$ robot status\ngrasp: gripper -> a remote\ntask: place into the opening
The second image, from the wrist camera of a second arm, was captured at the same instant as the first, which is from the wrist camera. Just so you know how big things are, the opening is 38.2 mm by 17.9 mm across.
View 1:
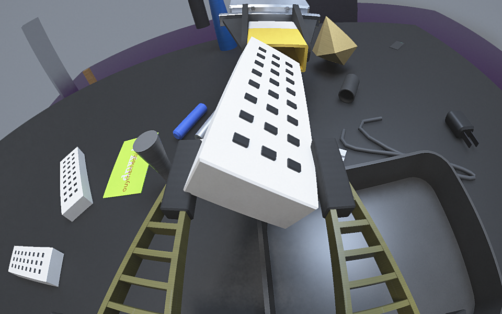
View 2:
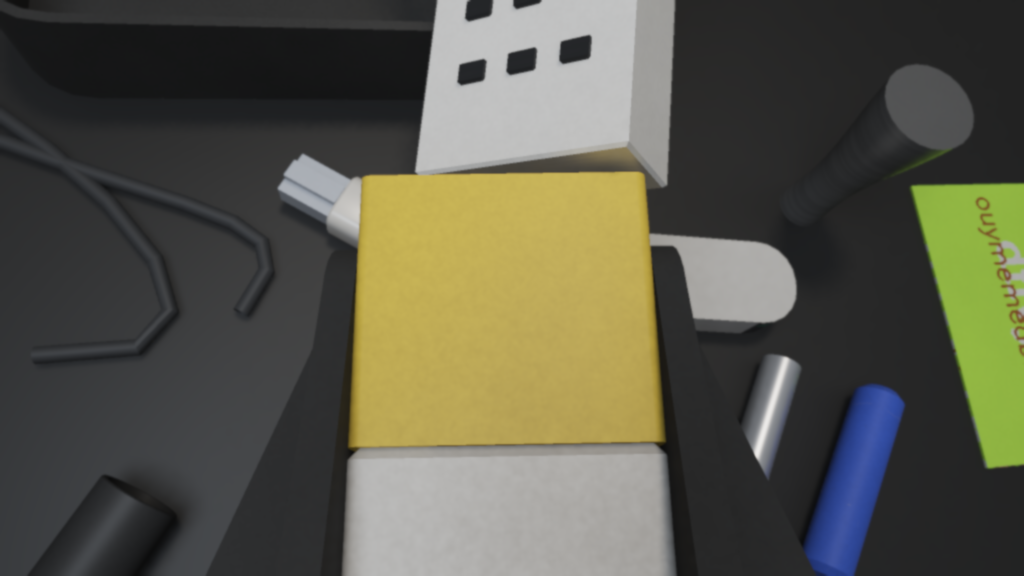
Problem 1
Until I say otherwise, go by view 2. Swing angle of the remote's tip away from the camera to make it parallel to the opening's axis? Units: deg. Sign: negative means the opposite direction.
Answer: -4
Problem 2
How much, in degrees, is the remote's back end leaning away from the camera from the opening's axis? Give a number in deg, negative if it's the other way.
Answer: -4
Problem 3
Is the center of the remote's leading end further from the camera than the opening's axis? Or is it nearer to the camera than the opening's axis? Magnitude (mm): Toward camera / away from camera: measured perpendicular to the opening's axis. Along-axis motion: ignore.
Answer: 0.7 mm nearer
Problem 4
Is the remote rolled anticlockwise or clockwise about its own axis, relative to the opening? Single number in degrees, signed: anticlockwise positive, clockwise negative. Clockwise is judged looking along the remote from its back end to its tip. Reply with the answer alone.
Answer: -29
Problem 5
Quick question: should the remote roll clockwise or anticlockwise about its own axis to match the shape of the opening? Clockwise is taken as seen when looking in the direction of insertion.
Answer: Anticlockwise
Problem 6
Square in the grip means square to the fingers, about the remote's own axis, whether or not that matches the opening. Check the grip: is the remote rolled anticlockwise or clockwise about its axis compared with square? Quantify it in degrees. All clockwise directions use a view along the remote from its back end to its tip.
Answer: 30 degrees clockwise
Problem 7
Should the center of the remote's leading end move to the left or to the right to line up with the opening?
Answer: Left
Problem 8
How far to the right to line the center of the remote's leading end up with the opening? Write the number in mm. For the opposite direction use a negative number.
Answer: -5.8
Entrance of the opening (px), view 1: [277, 58]
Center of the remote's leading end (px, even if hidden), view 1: [269, 59]
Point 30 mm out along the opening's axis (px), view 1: [282, 78]
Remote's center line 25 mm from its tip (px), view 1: [267, 73]
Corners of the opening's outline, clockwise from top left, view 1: [250, 47], [305, 47], [302, 69], [250, 69]
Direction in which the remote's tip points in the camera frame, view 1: [0.12, -0.71, 0.69]
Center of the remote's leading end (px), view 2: [538, 181]
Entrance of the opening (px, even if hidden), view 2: [503, 205]
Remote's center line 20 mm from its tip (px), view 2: [548, 71]
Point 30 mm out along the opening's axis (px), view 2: [501, 48]
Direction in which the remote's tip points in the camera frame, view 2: [-0.09, 0.97, -0.24]
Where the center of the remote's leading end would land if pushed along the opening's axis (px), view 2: [539, 202]
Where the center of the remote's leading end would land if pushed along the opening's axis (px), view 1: [269, 57]
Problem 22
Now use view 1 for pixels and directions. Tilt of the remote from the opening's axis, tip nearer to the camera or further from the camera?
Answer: Further
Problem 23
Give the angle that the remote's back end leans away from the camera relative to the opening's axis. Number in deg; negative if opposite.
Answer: -5
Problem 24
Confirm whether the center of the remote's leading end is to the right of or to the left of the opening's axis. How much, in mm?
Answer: 5.5 mm left
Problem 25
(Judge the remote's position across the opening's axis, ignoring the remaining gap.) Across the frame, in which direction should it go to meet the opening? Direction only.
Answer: right
